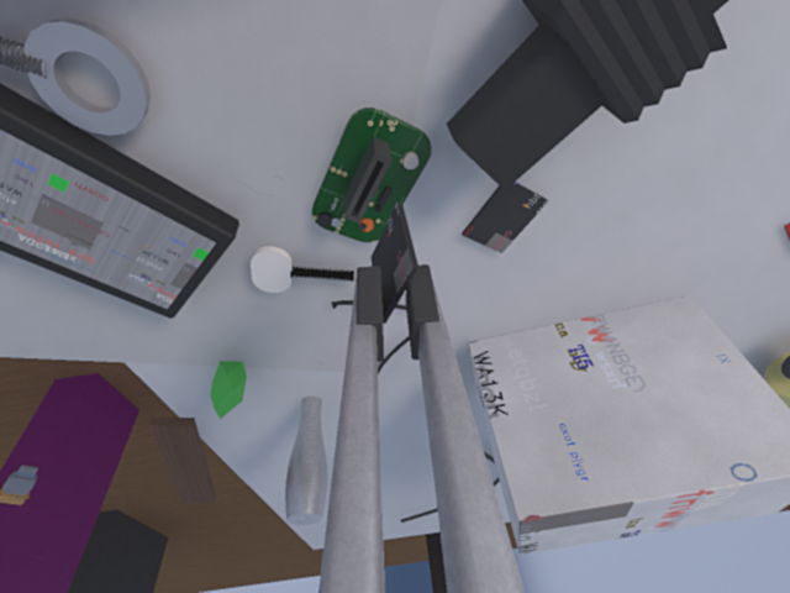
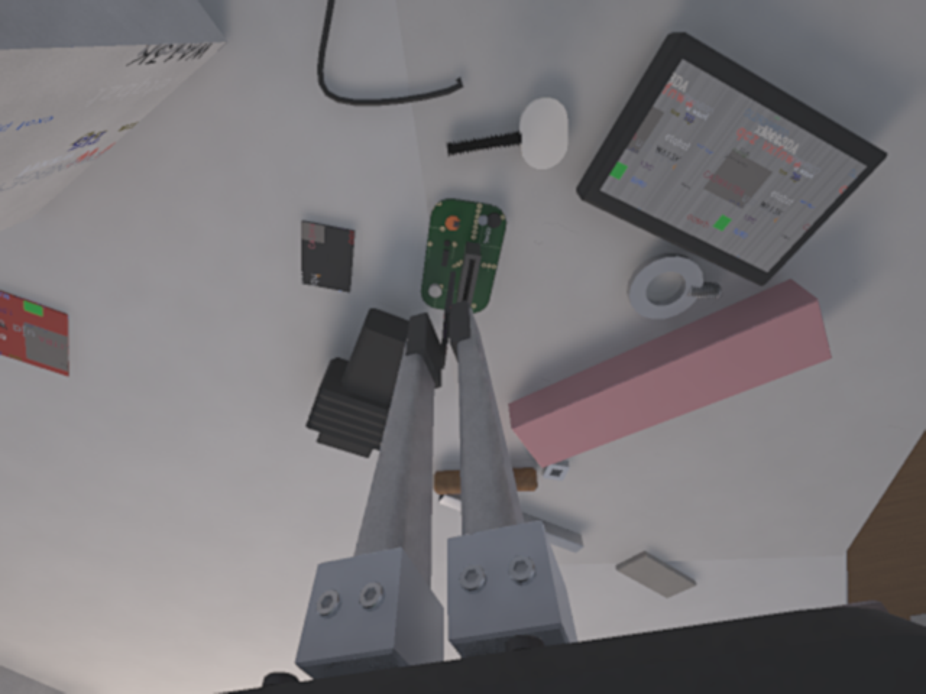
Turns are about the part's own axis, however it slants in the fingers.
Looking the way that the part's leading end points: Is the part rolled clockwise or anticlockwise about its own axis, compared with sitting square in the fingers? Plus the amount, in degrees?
clockwise, 23 degrees

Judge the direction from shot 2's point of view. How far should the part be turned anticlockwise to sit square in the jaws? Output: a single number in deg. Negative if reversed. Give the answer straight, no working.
+23
